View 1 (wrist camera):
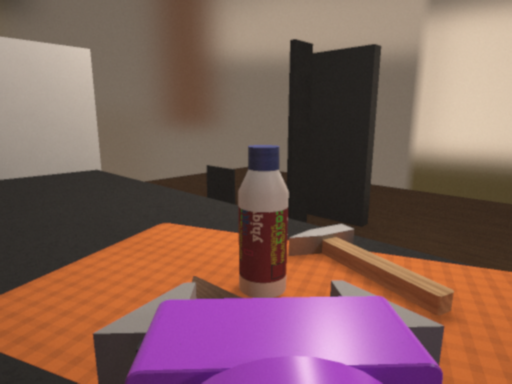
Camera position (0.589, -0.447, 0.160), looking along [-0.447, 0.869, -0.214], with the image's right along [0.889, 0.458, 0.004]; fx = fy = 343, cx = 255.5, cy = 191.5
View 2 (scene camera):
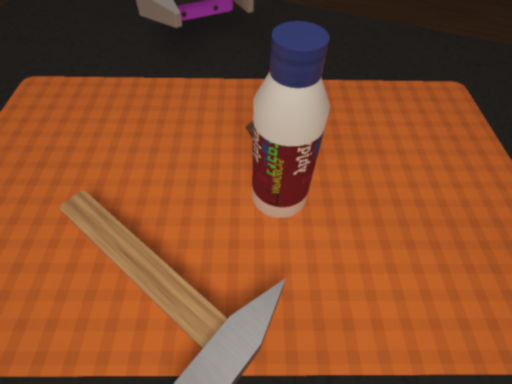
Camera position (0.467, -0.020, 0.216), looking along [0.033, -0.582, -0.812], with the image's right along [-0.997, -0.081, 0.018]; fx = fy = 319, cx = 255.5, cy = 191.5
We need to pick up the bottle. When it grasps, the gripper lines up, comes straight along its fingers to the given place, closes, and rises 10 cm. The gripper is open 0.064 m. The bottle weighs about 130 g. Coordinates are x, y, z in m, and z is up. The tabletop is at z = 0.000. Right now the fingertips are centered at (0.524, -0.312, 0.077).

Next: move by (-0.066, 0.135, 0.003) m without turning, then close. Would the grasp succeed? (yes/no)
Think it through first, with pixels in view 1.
Open fingertips: (227, 207) and (298, 206)
Their height above the table: 0.080 m
Way in: clear.
The fingers overlap it by 0.020 m from their tips.
Width at the pads: 0.044 m
Once gripped, the pads press on it about 5° from head-on.
Weight: about 130 g
Center of mass: (263, 228)
The pads can hold that.
Answer: yes

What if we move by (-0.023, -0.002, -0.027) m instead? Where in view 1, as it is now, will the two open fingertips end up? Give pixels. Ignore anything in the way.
(160, 334) and (283, 331)

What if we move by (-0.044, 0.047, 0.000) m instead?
(186, 246) and (284, 245)

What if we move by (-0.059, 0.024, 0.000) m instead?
(141, 254) and (246, 253)

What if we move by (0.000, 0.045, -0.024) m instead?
(242, 297) and (348, 295)
